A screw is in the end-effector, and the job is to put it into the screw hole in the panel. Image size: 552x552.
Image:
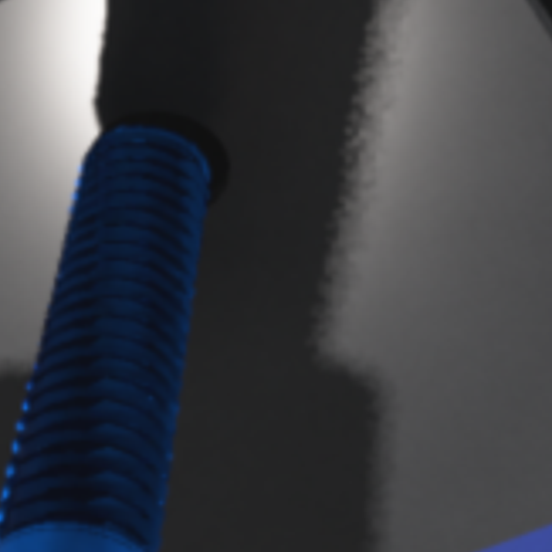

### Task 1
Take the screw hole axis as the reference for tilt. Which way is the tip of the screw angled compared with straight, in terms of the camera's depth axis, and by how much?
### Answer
Toward the camera, 3°
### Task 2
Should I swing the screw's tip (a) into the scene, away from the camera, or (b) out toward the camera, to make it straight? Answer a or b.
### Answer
a
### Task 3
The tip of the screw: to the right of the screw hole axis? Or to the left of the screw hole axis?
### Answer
Left
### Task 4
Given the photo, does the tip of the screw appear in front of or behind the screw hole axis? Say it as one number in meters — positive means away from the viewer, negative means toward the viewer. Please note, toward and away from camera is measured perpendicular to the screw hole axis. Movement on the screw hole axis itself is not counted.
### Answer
-0.003
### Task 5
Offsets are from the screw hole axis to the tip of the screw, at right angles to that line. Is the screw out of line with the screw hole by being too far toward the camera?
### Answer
Yes
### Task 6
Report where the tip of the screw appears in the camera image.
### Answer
(146, 169)
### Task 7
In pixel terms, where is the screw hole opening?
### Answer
(159, 166)
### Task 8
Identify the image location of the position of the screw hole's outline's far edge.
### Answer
(149, 218)
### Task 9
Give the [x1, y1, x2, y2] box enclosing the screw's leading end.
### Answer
[83, 123, 209, 213]
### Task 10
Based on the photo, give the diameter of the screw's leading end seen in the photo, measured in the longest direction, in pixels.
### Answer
126 px
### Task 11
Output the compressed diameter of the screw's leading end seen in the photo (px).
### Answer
90 px
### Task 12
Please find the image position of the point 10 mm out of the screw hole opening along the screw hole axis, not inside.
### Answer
(145, 241)
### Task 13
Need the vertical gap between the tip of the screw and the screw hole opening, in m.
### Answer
0.004 m
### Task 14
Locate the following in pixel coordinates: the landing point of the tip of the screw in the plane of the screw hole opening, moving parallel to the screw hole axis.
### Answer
(152, 139)
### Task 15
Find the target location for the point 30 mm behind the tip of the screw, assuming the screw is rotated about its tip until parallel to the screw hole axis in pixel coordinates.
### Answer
(94, 439)
